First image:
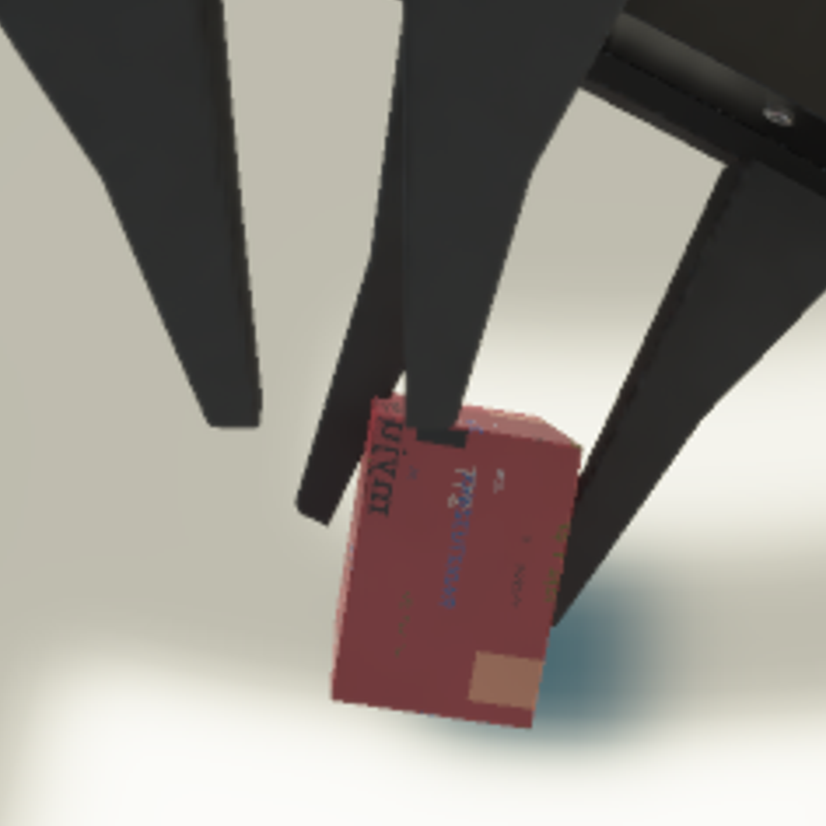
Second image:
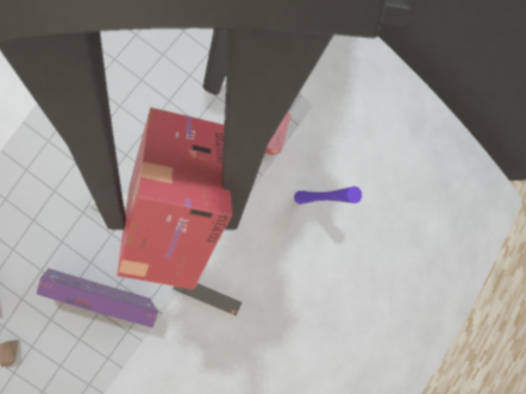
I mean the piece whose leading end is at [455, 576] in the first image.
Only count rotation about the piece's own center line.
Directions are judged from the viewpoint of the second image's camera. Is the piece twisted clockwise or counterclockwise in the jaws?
Clockwise
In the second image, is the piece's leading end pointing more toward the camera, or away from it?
Away
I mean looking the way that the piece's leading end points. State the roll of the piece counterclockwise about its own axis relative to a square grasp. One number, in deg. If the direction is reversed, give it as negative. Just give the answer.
-17
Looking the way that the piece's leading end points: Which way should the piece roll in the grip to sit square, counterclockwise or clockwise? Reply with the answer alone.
Counterclockwise
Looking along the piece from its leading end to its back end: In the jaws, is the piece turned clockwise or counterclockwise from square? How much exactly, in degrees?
Counterclockwise, 17°
